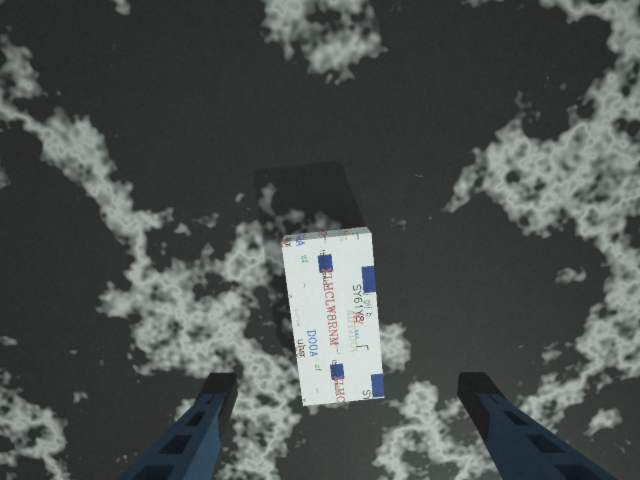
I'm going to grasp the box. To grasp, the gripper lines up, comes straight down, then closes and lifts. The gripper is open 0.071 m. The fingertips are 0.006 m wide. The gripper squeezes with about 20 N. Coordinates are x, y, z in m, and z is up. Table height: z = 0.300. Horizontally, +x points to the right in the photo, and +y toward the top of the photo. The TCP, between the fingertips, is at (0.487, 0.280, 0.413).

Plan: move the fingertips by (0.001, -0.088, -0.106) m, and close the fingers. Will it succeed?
No
